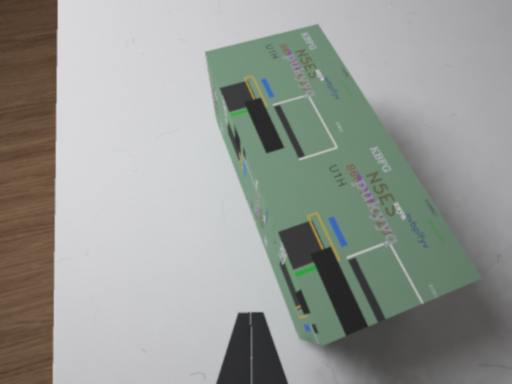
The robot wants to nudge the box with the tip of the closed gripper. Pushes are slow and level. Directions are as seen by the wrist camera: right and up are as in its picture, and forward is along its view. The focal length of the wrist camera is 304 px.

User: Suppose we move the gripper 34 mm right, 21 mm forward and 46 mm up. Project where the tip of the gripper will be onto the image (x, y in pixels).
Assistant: (320, 212)

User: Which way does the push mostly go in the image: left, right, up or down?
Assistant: up

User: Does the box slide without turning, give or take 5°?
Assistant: No.
